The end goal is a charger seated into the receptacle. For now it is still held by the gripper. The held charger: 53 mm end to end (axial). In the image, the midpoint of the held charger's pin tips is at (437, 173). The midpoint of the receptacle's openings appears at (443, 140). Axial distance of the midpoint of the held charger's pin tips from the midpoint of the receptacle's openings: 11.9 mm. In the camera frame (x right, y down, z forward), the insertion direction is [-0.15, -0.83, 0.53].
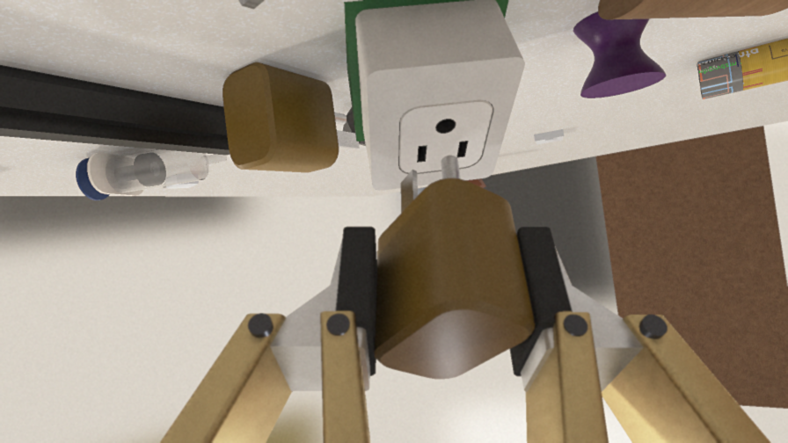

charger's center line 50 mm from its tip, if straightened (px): (481, 343)

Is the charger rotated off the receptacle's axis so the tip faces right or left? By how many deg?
right, 7 degrees

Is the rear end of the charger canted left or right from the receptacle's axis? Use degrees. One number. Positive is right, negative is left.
-7
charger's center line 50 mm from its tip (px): (449, 335)
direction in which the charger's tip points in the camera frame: [0.01, -0.77, 0.64]
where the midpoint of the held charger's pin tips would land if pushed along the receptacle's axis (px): (429, 142)
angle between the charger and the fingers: 0 degrees

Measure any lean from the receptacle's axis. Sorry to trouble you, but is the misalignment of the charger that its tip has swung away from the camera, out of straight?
Yes

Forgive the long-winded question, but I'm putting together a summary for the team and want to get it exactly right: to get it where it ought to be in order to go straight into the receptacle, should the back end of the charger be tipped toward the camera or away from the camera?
Away
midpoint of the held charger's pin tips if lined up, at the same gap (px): (452, 171)

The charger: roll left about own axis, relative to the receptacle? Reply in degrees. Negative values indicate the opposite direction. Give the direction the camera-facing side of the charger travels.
-31

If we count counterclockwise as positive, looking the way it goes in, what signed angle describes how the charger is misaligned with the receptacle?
-31°
